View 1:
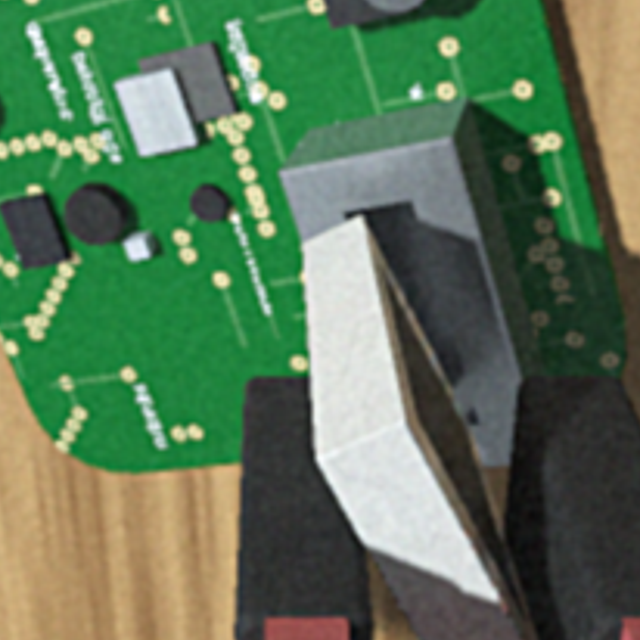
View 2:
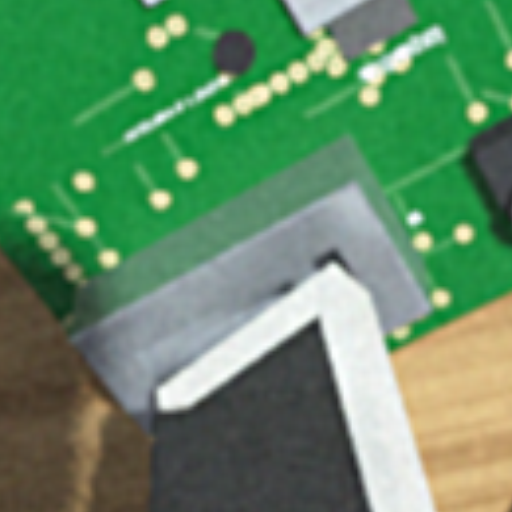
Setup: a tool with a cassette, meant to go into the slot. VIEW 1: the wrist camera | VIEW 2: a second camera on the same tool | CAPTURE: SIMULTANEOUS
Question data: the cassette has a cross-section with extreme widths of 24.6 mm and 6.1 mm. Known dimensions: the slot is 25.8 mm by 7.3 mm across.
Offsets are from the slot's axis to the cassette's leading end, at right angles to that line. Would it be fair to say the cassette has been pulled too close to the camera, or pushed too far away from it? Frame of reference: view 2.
pulled
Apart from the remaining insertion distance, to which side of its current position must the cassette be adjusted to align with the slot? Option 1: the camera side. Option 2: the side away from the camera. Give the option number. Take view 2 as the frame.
2
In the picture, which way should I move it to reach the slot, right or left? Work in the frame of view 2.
left
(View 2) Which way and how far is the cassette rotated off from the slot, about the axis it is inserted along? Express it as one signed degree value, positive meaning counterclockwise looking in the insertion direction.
+10°
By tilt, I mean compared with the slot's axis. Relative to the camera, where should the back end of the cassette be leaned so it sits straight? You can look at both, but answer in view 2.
Toward the camera
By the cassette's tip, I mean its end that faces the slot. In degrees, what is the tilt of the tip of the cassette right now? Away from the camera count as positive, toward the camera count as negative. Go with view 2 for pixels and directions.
-15°
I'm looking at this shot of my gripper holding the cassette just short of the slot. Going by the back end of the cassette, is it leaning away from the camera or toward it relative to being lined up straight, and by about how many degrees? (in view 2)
Away from the camera, 15°
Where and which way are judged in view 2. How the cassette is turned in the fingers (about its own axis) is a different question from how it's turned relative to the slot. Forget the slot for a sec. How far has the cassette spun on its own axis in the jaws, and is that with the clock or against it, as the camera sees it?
27 degrees against the clock
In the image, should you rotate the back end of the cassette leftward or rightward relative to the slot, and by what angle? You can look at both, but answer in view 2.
Leftward, 9°
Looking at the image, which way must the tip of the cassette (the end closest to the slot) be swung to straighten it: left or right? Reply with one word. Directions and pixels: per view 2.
right
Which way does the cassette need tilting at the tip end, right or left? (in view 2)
Right
